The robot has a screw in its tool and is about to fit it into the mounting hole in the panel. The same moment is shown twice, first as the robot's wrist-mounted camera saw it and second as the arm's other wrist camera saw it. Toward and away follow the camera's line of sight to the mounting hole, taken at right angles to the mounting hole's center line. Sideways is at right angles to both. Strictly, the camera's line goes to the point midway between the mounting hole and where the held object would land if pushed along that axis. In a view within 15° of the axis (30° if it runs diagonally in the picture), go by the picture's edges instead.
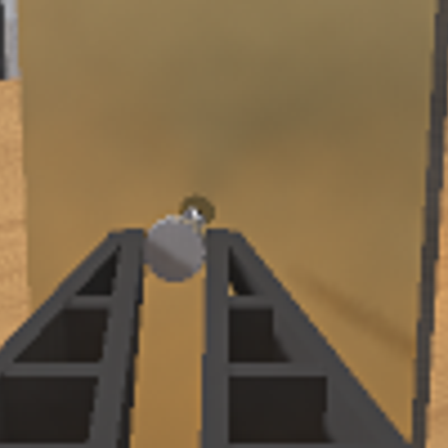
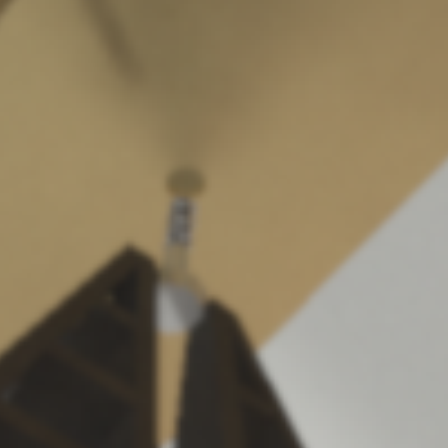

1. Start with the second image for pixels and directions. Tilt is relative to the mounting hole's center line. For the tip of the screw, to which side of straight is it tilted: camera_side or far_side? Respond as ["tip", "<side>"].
["tip", "camera_side"]
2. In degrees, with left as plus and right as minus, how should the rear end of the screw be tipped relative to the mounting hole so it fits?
-5°
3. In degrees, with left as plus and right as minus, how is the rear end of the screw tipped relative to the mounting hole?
+5°
